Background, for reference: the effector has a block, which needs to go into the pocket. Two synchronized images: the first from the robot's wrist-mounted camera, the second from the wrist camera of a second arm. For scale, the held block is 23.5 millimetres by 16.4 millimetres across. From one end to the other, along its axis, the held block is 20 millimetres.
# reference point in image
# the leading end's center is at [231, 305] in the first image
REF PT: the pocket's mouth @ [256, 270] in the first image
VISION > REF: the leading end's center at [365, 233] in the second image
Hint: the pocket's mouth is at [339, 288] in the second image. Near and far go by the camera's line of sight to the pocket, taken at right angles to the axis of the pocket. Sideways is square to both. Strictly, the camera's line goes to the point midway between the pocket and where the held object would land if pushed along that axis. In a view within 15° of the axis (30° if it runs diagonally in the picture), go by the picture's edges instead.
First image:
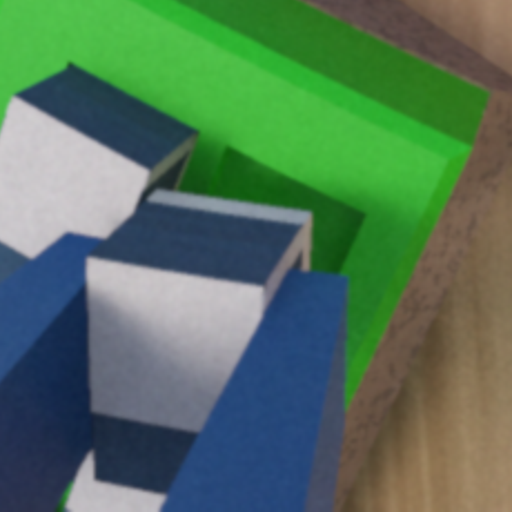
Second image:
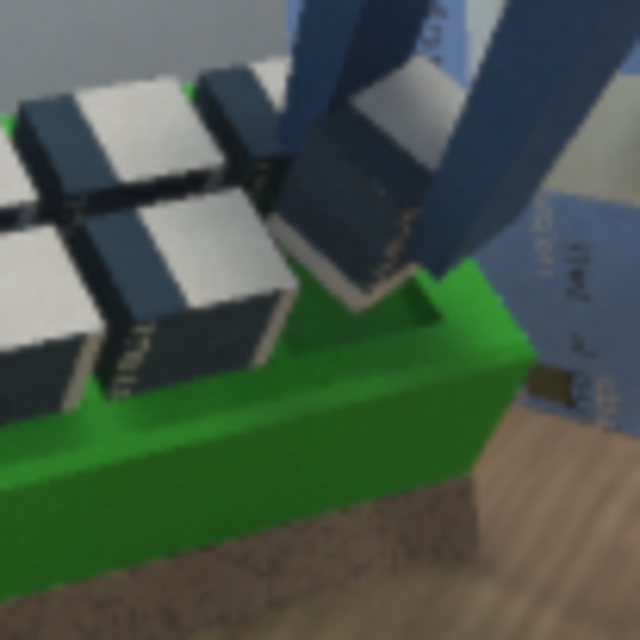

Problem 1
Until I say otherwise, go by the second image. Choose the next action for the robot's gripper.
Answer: Turn the block 20 degrees clockwise, as seen from its back end. Then push it straight in.
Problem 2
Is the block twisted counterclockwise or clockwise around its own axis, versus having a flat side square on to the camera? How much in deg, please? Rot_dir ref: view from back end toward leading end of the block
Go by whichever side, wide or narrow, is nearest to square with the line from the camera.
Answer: clockwise, 22 degrees
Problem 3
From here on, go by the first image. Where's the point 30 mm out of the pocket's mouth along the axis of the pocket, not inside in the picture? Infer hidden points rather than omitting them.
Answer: [177, 384]
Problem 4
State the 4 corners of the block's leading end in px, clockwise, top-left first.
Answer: [158, 189], [312, 211], [304, 415], [157, 390]
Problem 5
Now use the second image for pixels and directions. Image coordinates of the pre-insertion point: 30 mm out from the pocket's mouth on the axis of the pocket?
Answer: [409, 137]
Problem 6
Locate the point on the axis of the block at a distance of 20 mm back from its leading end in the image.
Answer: [414, 130]
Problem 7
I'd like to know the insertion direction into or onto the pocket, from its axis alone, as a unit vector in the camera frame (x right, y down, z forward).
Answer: [-0.19, 0.76, 0.62]
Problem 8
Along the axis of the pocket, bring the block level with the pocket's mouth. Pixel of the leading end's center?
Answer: [340, 288]
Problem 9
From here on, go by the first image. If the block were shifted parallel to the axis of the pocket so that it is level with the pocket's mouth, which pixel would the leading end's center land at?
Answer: [257, 268]
